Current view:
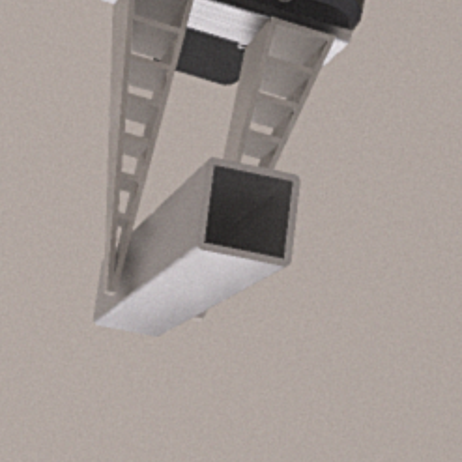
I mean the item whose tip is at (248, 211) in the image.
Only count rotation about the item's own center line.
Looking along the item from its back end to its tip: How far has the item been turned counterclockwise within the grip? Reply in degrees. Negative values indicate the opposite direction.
-5
